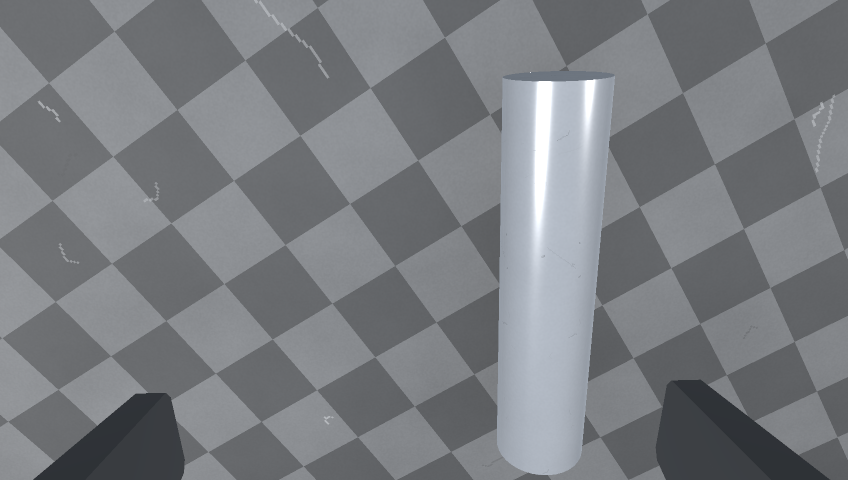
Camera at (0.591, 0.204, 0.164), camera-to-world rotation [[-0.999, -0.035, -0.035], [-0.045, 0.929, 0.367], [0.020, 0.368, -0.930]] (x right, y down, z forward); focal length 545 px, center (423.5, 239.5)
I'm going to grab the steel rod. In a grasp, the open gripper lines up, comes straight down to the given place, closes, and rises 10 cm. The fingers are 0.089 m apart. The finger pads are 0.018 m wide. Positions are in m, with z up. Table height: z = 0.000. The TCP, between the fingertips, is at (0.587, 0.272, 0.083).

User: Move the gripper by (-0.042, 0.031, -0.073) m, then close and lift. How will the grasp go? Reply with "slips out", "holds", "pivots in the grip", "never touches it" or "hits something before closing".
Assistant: holds

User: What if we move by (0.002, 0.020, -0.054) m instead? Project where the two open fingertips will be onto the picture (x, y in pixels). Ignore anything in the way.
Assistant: (253, 356) and (561, 349)

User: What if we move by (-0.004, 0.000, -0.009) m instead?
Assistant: (216, 398) and (661, 387)

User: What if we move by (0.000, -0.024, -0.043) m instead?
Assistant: (237, 224) and (606, 216)

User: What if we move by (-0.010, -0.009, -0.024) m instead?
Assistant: (262, 320) and (667, 311)
